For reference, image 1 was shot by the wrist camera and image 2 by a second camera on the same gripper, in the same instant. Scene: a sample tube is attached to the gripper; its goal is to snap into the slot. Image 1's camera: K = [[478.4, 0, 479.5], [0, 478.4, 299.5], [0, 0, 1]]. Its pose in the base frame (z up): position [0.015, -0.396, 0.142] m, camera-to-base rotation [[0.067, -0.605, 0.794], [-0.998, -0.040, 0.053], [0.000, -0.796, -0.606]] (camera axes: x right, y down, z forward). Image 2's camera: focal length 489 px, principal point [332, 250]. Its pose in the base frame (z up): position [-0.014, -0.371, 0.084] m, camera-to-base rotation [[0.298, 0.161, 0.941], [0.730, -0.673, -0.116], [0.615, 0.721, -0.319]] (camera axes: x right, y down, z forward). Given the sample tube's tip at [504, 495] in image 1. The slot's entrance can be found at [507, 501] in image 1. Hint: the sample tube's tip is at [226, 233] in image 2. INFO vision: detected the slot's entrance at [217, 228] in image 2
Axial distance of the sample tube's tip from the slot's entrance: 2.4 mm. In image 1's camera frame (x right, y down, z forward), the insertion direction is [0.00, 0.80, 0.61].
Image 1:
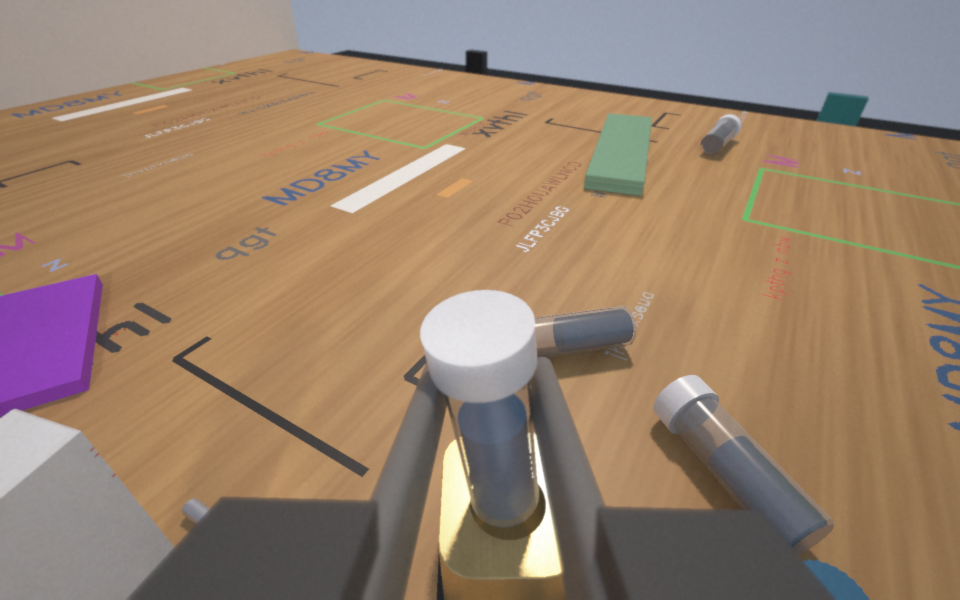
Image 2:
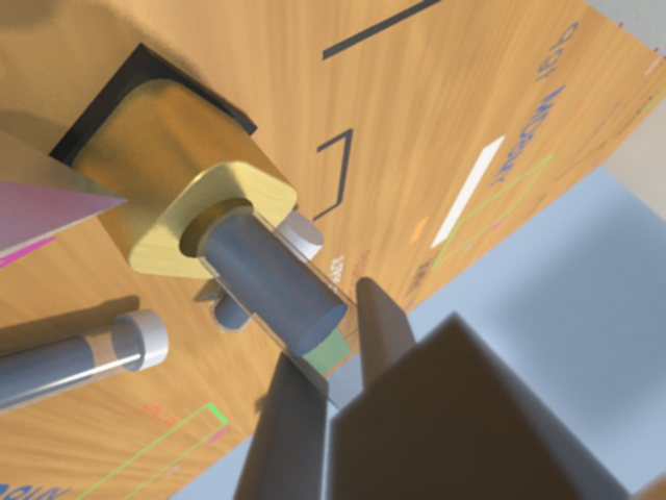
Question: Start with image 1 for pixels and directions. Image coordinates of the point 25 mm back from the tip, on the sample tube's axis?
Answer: [494, 432]
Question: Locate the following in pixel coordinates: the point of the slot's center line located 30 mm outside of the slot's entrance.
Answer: [512, 424]
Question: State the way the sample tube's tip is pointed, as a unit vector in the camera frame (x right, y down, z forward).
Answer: [0.12, 0.79, 0.60]
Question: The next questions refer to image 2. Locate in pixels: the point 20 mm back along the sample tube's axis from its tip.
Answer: [286, 294]
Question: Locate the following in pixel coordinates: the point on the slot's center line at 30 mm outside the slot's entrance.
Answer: [297, 333]
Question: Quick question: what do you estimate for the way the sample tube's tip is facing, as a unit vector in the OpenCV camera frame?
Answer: [-0.69, -0.63, 0.34]
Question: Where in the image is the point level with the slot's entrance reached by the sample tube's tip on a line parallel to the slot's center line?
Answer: [220, 226]
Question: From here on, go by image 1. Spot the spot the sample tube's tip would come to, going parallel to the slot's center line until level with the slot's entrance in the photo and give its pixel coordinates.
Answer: [504, 501]
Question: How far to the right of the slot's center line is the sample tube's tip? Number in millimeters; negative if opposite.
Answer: -0.9
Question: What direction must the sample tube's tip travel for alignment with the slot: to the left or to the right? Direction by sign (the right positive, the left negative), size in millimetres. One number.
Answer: 0.9
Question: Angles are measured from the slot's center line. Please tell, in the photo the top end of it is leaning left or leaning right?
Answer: left
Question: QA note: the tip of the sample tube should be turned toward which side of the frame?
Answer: Left
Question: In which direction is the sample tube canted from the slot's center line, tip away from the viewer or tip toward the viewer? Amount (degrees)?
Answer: 1° away
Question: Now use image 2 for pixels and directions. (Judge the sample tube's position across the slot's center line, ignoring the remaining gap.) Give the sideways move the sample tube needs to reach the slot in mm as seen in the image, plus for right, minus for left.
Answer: -0.8 mm
